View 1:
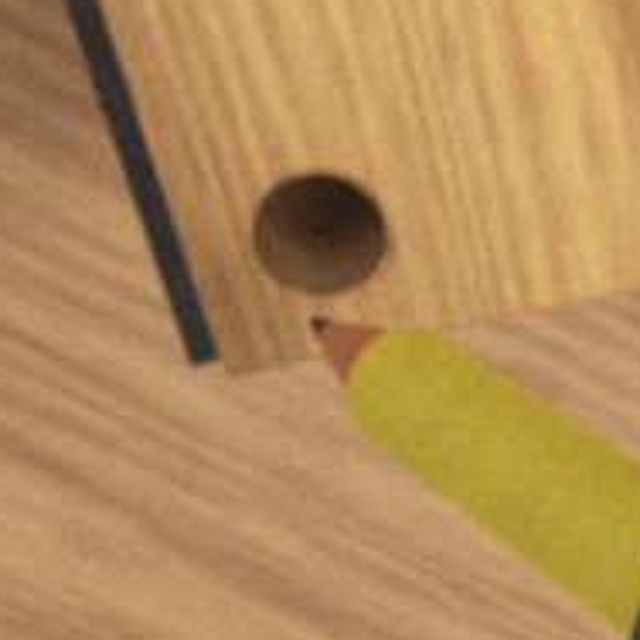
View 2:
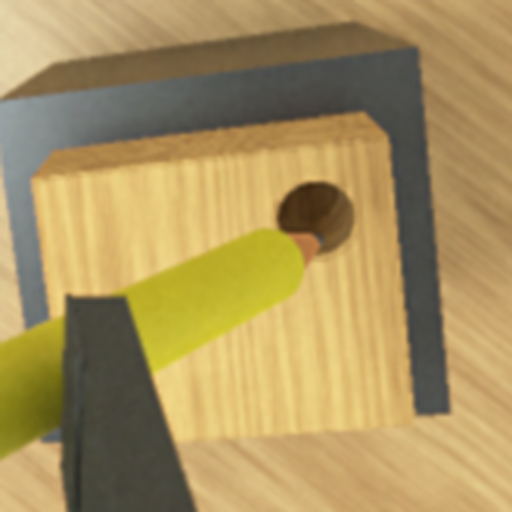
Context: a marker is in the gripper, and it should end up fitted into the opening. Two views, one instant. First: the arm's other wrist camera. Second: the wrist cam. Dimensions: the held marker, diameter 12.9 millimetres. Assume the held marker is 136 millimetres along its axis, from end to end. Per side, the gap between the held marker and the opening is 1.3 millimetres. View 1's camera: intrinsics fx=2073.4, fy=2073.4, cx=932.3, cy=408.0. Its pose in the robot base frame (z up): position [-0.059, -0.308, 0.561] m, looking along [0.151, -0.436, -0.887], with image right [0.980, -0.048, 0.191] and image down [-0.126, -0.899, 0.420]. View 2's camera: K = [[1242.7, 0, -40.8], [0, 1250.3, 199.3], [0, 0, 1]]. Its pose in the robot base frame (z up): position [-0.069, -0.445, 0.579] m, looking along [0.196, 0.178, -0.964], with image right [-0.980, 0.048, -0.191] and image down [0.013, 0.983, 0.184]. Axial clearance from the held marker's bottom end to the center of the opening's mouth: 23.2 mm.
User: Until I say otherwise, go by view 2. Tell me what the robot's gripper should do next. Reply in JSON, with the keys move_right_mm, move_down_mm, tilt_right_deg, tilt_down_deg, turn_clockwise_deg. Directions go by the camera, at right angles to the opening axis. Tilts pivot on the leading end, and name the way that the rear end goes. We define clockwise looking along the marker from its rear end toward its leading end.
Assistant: {"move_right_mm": 1.1, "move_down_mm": 1.0, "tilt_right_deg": 27, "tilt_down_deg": -1, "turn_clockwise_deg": 0}
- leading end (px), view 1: (314, 322)
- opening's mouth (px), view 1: (318, 239)
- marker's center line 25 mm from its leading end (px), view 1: (415, 393)
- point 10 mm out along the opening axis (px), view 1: (312, 270)
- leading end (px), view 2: (321, 238)
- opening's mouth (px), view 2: (316, 219)
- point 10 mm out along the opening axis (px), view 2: (320, 229)
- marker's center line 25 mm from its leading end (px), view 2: (263, 267)
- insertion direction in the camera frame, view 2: [0.19, -0.18, 0.96]
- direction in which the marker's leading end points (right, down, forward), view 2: [0.62, -0.17, 0.77]
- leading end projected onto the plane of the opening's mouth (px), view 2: (311, 214)
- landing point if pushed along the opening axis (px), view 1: (329, 247)
